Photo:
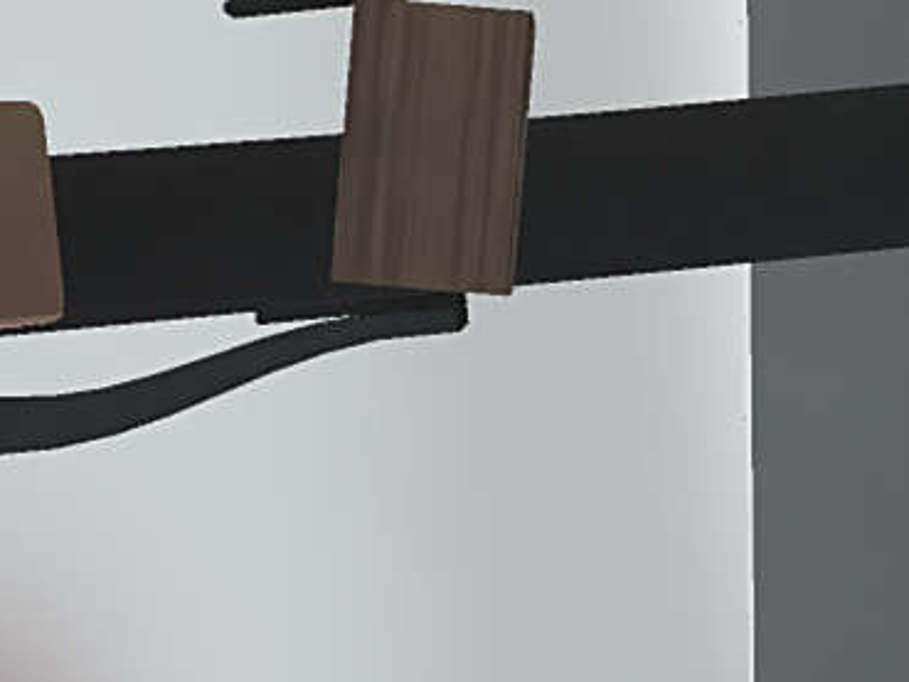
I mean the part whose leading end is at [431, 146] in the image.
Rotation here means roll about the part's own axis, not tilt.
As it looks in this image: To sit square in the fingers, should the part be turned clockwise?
no
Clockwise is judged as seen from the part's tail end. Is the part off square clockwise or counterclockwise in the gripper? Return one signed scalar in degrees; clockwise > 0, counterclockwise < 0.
-11
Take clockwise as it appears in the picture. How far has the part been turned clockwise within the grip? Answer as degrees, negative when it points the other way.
11
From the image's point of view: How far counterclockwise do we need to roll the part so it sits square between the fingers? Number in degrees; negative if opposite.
11
